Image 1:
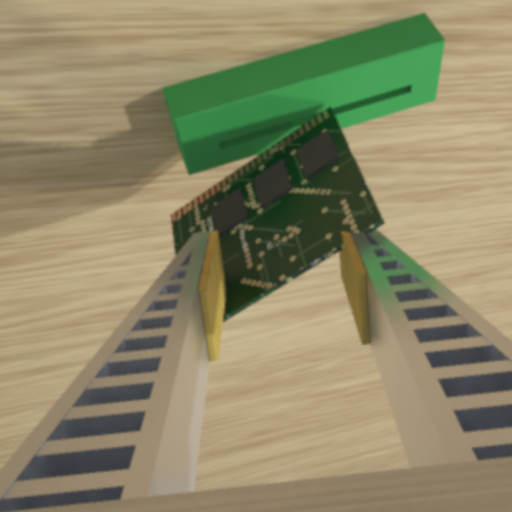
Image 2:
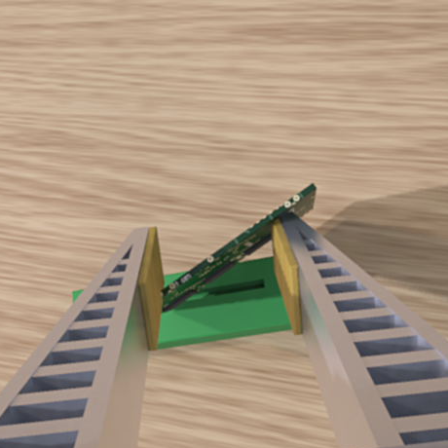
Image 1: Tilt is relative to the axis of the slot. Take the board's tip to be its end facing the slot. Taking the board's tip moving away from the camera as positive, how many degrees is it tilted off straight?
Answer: 15°
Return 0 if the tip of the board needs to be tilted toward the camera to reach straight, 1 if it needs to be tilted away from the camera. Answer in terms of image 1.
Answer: 0
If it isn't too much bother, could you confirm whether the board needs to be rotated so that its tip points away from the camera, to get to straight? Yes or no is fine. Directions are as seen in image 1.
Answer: No
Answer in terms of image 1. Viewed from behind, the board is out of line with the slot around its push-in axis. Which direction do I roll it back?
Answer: Clockwise
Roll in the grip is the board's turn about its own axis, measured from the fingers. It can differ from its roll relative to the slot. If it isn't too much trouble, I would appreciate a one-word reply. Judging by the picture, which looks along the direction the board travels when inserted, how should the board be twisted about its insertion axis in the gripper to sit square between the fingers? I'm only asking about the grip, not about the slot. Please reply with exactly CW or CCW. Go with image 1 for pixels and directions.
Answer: CW
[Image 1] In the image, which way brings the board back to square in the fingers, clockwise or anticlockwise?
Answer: clockwise
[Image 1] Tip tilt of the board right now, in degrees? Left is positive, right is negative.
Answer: -4°
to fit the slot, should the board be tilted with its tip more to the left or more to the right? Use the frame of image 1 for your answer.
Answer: left
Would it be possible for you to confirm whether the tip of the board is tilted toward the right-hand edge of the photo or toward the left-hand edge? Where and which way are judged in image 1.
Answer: It is tilted toward the right-hand edge.
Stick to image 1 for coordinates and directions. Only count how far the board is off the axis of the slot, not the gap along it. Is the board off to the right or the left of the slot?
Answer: It's off to the left.
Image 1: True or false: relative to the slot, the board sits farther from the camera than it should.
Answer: True
